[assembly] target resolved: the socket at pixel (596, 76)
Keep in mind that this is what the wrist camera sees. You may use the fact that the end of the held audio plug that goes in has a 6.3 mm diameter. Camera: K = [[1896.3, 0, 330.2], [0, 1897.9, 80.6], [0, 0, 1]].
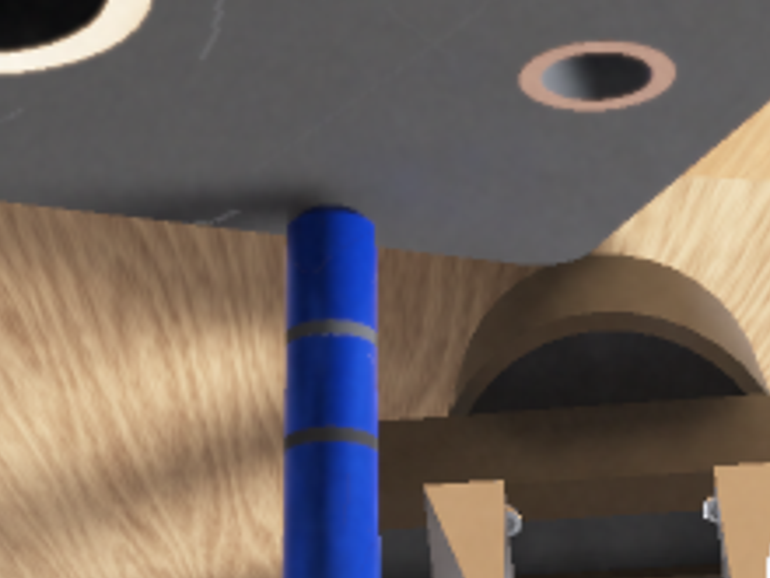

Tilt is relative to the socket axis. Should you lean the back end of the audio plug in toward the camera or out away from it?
away
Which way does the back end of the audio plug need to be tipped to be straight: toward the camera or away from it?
The back end needs to be tipped away from the camera.
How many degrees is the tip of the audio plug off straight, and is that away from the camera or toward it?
2°, away from the camera
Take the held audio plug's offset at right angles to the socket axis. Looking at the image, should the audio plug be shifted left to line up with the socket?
No
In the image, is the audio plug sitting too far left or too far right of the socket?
Left
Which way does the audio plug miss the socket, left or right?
left
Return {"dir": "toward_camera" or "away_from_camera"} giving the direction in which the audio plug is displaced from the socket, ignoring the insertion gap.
{"dir": "away_from_camera"}
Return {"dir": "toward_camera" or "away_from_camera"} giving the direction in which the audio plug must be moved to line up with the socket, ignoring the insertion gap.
{"dir": "toward_camera"}
